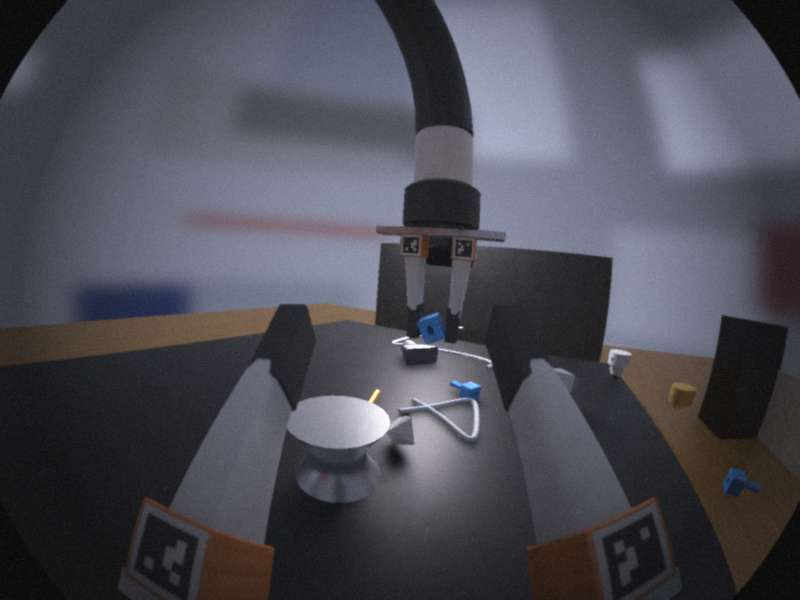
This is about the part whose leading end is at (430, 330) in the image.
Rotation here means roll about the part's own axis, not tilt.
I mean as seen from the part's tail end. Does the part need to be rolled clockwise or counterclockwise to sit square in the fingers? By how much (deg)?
Counterclockwise, 26°

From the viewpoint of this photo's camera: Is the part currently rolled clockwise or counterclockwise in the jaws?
Counterclockwise

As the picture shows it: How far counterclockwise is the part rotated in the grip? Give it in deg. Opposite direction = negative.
26

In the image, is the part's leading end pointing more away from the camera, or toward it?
Toward
